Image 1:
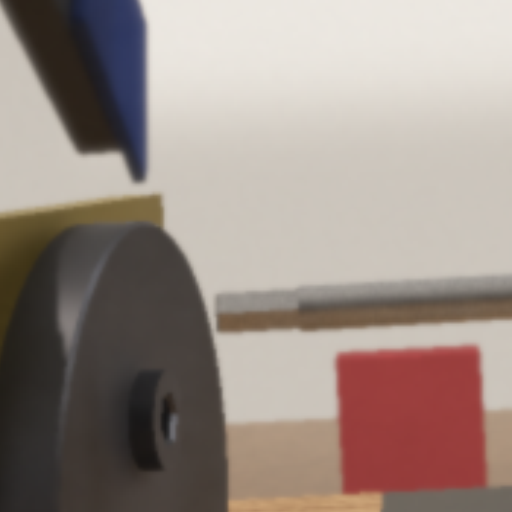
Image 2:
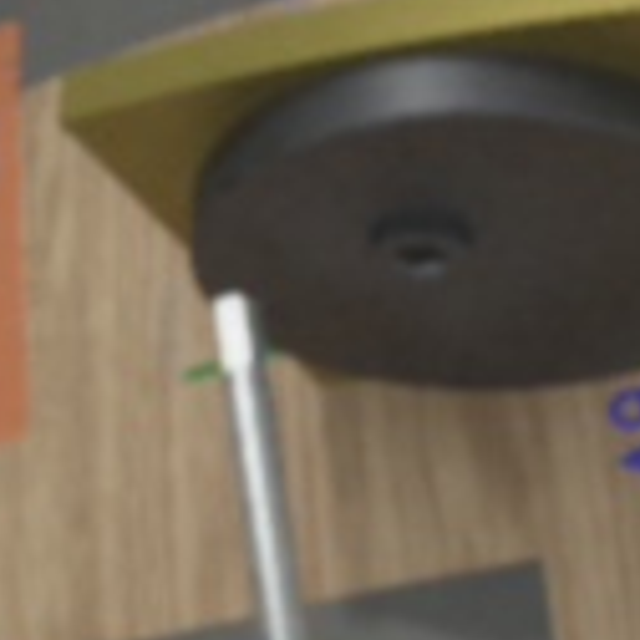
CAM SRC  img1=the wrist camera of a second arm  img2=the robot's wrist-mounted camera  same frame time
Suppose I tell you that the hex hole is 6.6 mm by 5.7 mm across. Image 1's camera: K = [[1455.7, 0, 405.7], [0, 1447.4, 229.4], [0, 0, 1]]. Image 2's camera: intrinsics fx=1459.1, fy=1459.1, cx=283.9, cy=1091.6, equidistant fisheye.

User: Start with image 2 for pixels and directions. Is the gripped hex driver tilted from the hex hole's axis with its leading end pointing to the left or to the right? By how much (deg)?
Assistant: Left, 9 degrees
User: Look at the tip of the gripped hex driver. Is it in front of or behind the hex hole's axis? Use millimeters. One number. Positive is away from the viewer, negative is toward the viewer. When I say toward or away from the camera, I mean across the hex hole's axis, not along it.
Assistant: -8.8
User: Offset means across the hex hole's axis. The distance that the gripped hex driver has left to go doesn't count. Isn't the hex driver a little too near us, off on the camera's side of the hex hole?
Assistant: Yes
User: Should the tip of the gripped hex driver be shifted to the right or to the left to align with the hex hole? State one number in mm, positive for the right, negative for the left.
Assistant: 22.7
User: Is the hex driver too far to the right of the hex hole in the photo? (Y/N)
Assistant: N
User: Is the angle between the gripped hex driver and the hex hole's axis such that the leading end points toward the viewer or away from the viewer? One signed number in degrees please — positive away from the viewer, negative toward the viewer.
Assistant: 4
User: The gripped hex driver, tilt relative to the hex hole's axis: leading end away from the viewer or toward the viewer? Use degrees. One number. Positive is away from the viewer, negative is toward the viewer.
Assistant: 4
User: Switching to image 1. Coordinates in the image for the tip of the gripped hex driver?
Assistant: [217, 313]
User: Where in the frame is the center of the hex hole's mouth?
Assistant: [169, 419]
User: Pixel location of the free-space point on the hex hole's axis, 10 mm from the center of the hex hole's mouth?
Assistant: [240, 417]
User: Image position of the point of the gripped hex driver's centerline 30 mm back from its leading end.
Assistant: [462, 299]
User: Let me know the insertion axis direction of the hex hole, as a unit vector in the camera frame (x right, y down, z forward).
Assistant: [-0.99, 0.04, 0.12]
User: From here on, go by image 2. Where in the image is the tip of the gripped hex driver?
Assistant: [234, 306]
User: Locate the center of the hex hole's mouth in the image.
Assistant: [421, 259]
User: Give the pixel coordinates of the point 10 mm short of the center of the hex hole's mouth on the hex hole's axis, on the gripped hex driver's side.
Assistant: [421, 325]
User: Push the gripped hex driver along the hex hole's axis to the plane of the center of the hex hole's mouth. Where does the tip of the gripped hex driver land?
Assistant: [237, 221]
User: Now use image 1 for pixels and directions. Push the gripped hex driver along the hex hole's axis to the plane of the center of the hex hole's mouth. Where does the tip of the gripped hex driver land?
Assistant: [119, 317]
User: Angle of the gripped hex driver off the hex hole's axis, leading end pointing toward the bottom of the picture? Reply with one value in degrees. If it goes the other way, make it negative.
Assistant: 2
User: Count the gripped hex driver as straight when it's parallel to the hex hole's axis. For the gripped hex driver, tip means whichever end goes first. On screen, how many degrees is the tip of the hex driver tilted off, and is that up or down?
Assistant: 2°, down
